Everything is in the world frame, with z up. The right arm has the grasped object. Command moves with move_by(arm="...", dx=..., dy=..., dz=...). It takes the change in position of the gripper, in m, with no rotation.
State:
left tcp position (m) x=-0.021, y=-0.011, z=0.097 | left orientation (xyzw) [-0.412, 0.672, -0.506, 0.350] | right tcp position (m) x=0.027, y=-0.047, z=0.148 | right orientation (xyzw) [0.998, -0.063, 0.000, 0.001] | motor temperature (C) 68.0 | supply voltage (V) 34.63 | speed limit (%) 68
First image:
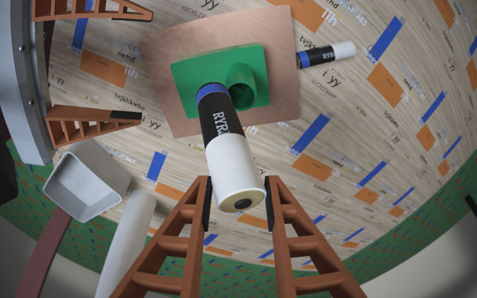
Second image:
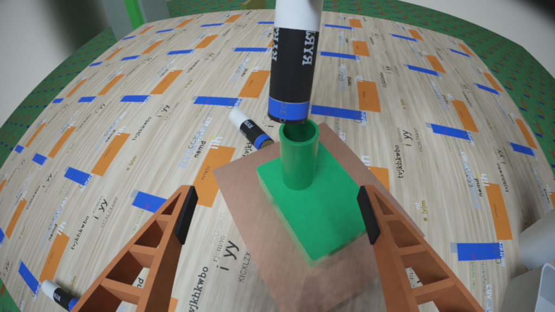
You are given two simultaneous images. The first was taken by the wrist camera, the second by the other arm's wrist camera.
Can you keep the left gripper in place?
move_by(arm="left", dx=0.000, dy=0.000, dz=0.000)
